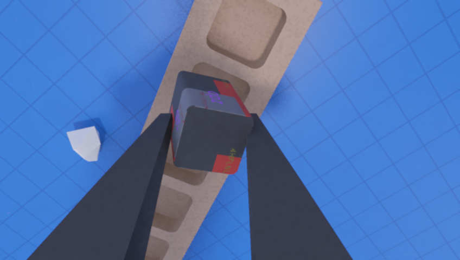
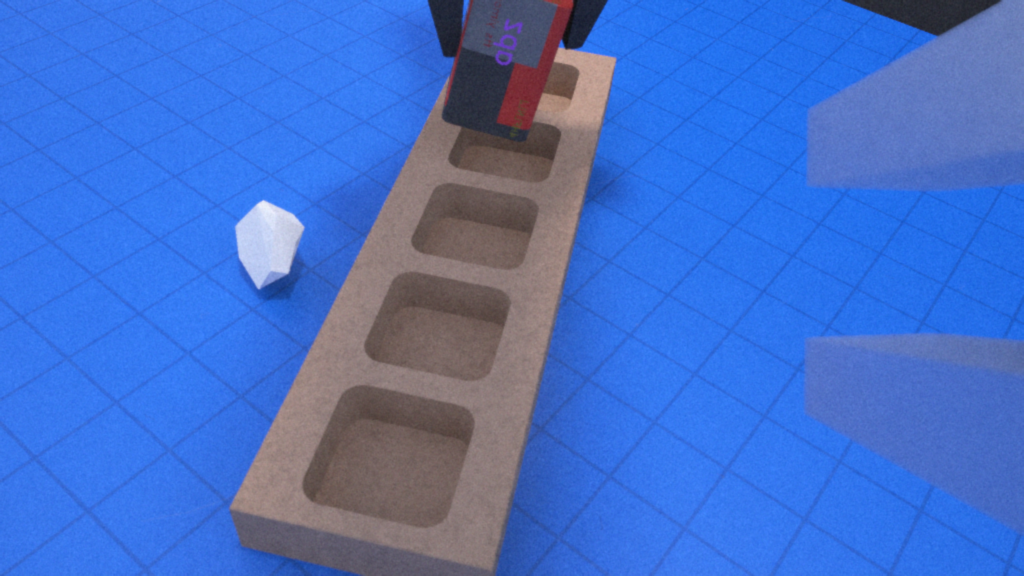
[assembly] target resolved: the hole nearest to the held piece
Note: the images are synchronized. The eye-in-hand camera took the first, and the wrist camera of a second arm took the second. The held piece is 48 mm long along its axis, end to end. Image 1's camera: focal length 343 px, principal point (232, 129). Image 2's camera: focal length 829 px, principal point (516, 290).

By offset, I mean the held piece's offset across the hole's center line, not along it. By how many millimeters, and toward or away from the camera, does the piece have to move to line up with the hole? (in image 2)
1.6 mm toward the camera.
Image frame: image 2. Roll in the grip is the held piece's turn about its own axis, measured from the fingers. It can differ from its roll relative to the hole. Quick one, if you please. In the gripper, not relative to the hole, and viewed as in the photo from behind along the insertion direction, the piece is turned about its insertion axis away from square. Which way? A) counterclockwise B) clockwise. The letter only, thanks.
B
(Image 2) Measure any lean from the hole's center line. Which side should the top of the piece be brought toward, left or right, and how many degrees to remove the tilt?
Left, 11.5°
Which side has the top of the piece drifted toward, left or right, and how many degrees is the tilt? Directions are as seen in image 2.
Right, 11.5°
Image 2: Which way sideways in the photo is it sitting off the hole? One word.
left
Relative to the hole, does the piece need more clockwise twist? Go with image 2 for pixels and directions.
Yes.
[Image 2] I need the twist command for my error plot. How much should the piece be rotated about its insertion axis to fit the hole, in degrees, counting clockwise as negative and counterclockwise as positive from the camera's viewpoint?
-8.9°
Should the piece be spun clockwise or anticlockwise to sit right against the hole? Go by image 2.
clockwise
